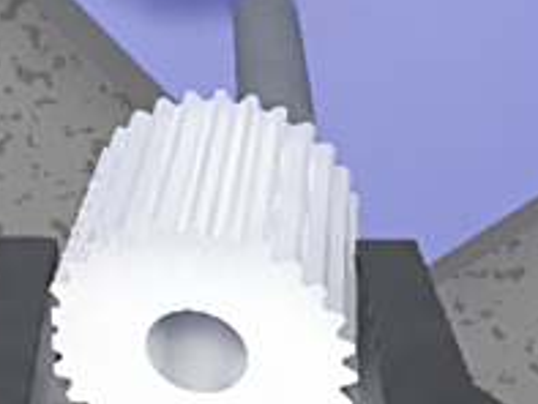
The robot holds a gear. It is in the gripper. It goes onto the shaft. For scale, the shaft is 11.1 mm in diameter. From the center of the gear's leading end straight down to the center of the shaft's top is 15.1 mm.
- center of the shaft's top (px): (277, 134)
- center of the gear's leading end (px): (224, 205)
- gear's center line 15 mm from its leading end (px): (207, 294)
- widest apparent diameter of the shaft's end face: 79 px
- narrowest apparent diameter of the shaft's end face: 66 px
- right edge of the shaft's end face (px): (317, 131)
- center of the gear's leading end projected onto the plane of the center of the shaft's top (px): (222, 129)
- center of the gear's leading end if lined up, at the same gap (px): (286, 209)
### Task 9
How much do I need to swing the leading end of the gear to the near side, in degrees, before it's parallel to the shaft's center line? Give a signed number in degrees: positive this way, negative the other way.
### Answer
1.5
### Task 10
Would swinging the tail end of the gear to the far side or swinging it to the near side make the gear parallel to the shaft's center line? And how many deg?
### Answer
1.5 deg to the far side
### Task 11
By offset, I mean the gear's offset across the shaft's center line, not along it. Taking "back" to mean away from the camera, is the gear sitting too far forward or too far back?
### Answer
too far forward
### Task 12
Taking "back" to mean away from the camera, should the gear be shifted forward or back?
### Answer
back
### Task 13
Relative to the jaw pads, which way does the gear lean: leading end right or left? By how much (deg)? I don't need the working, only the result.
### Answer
8.7 deg right
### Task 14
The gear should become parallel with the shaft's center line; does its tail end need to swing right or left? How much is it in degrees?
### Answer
8.7 deg right
